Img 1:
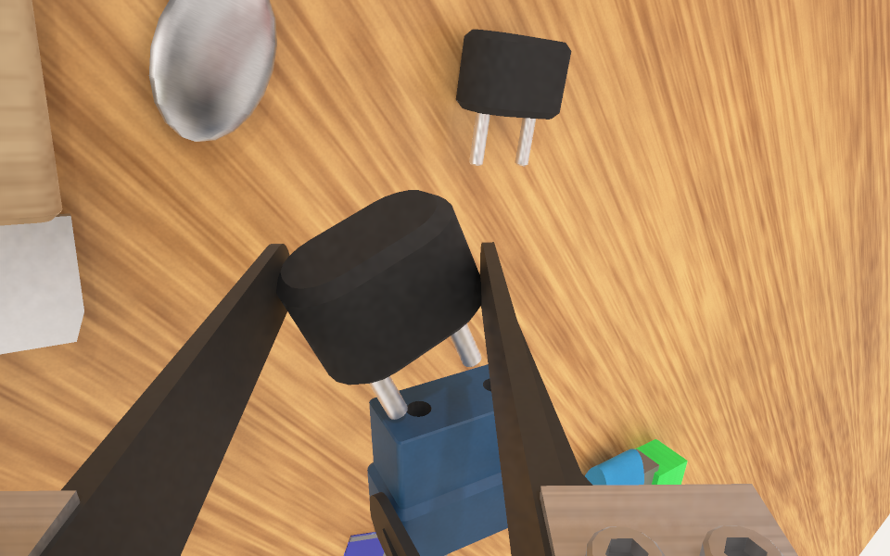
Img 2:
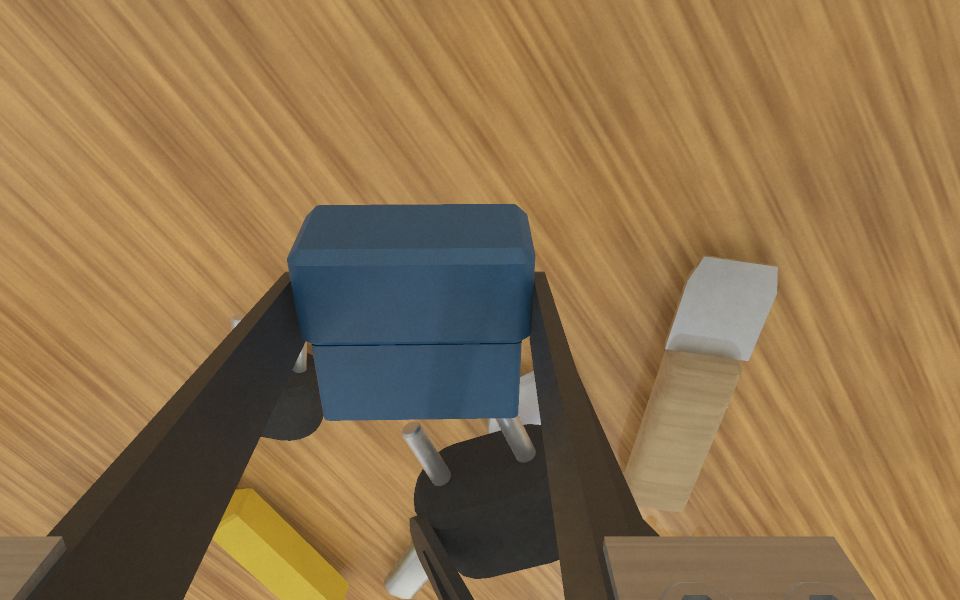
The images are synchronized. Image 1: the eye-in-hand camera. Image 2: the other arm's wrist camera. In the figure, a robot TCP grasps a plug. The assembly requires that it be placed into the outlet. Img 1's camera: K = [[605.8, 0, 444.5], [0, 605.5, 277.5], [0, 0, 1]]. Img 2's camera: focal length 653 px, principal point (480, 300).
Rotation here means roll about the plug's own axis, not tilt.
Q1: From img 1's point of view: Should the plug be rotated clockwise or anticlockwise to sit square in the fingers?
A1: clockwise
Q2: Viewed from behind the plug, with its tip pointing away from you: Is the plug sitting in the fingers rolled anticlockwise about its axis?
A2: yes
